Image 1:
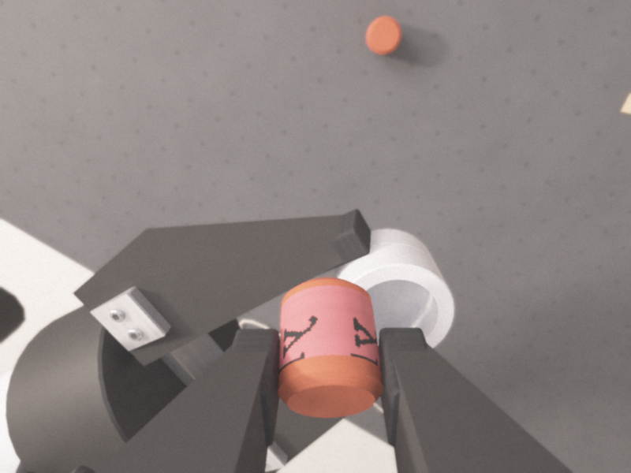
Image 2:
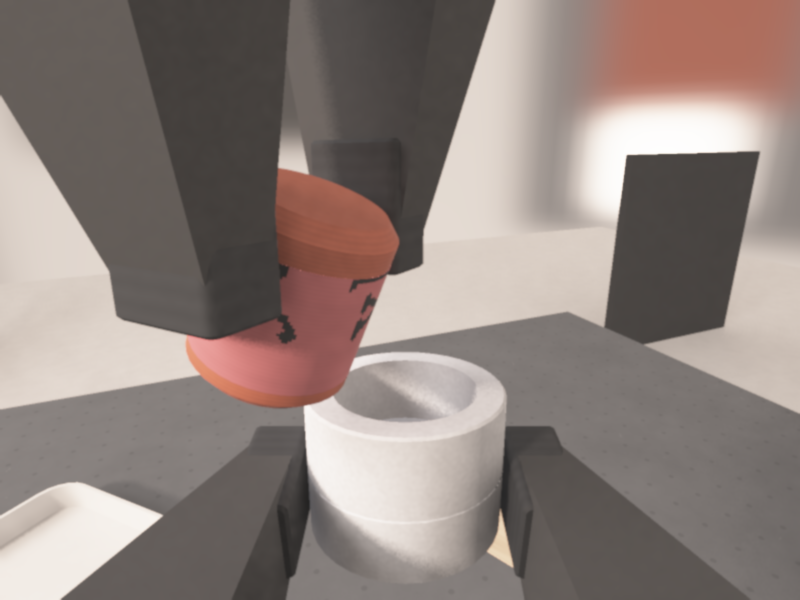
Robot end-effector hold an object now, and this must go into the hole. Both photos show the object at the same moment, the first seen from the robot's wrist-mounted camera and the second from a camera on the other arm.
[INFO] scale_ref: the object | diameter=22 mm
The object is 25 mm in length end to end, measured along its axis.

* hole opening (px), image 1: [395, 316]
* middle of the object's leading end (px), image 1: [326, 299]
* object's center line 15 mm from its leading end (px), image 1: [329, 355]
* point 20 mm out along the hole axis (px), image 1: [408, 367]
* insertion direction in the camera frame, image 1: [0.01, -0.42, 0.91]
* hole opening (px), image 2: [405, 387]
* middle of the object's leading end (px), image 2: [267, 364]
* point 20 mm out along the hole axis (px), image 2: [405, 268]
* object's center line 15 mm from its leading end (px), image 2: [296, 271]
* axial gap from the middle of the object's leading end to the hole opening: 8.5 mm
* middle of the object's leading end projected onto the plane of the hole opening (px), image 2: [271, 419]
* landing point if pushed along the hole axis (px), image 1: [326, 281]
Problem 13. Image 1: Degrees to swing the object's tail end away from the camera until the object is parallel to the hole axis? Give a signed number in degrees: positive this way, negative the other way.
-23
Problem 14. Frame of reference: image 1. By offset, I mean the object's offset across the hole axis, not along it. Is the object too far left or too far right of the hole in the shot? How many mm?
Left, 17.1 mm
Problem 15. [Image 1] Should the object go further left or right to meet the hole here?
right
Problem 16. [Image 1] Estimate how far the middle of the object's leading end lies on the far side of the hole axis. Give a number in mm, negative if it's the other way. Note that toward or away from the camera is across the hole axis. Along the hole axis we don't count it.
-14.2
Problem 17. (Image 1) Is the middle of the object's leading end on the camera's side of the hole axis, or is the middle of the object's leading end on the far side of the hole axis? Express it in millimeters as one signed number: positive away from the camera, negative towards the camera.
-14.2
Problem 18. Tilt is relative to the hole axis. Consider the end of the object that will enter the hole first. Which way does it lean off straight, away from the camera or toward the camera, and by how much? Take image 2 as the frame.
Away from the camera, 13°
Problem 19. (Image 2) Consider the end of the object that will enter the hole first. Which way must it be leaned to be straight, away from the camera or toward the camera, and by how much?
Toward the camera, 13°
